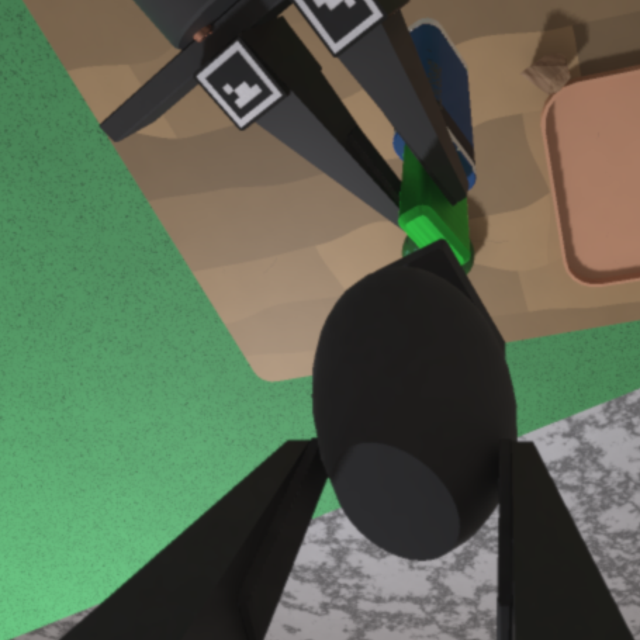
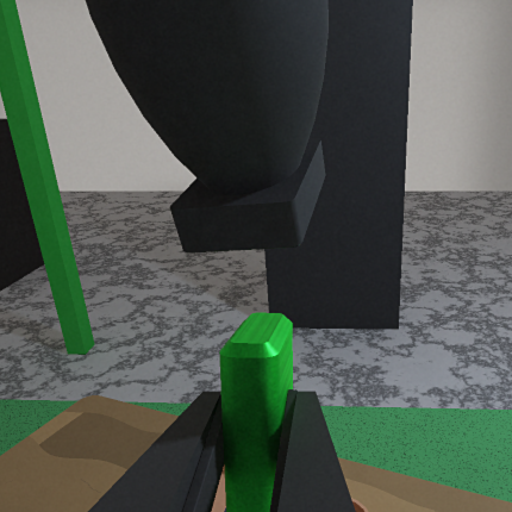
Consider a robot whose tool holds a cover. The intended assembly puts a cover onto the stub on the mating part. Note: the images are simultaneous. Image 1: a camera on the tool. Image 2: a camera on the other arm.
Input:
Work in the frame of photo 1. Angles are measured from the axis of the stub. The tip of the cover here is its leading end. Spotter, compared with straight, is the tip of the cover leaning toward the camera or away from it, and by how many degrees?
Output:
Away from the camera, 20°

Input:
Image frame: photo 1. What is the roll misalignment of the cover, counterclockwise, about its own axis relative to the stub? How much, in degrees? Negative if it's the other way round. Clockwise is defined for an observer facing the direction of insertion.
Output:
-5

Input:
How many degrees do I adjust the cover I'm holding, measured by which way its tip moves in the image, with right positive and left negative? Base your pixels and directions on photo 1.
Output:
-6°

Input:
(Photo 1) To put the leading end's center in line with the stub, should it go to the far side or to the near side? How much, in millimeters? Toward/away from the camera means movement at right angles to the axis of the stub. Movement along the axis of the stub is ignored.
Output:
Near side, 3 mm

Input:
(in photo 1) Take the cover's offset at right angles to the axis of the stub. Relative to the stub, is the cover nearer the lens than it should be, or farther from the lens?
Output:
Farther

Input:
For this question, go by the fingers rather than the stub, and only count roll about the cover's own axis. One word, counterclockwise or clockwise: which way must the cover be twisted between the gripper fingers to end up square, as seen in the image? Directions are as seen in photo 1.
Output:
clockwise

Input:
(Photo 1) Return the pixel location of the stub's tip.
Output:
[435, 243]

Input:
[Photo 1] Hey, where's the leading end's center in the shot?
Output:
[442, 309]

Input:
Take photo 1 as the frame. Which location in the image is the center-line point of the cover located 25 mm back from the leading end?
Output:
[431, 357]

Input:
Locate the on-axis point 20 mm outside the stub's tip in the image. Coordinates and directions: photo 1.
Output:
[435, 292]

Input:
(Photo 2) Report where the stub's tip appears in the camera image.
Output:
[258, 326]

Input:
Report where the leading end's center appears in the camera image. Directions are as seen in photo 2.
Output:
[263, 209]

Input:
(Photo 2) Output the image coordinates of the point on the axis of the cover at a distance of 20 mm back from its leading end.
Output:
[241, 102]

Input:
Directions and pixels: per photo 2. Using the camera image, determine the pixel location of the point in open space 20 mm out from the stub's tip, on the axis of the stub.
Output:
[256, 224]

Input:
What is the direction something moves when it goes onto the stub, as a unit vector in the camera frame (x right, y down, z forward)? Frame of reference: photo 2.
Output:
[-0.01, 0.97, 0.23]

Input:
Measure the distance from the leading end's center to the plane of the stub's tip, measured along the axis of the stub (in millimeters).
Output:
23 mm

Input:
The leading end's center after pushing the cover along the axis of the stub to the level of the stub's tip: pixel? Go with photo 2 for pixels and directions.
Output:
[265, 321]

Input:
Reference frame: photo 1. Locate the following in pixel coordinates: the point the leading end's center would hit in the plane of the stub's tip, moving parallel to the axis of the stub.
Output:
[441, 253]

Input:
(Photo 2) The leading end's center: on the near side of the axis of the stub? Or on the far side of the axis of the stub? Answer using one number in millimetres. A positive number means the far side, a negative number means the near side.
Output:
4
